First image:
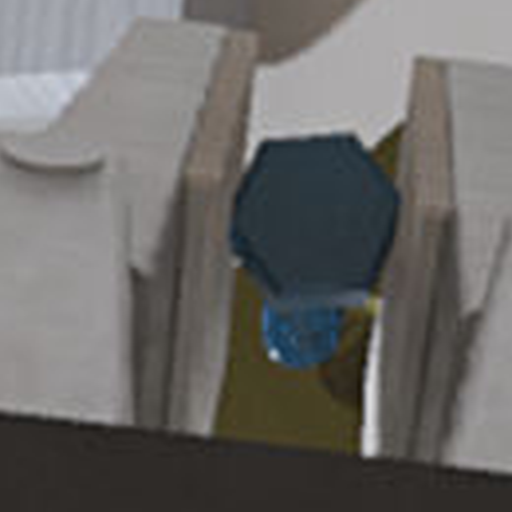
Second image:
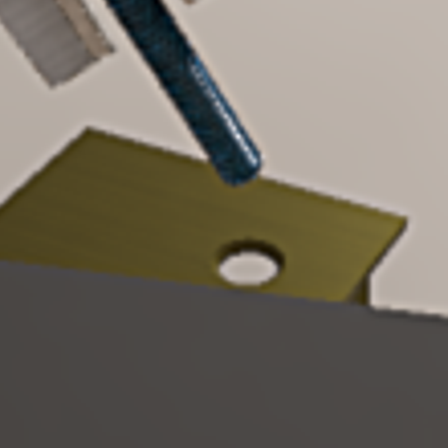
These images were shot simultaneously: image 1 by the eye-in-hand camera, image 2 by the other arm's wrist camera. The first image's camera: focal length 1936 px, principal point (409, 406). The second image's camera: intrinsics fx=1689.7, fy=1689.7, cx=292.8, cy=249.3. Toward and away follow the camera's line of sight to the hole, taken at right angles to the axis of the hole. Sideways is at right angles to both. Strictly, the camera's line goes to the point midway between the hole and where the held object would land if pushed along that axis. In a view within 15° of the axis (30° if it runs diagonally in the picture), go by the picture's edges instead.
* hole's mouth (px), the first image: (368, 354)
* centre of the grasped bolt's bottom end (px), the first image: (301, 331)
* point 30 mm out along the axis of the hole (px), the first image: (206, 273)
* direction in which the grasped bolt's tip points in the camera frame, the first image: [-0.08, 0.13, 0.99]
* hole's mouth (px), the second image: (247, 261)
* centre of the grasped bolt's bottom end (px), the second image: (243, 169)
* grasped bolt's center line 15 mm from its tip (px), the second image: (189, 85)
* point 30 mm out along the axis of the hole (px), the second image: (241, 58)
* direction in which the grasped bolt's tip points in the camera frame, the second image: [0.41, 0.63, 0.66]
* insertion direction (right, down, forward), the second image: [0.01, 0.80, 0.60]
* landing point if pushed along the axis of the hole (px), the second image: (245, 257)
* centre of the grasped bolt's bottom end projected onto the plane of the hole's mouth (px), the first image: (367, 363)
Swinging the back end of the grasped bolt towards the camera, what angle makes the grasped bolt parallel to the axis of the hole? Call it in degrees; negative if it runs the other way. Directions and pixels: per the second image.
-9
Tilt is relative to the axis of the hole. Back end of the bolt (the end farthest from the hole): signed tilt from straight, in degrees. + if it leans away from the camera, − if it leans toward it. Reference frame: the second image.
-9°
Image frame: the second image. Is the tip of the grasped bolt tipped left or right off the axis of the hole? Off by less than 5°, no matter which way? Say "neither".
right
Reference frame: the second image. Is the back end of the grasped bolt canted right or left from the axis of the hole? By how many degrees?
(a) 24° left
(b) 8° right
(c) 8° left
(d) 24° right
a
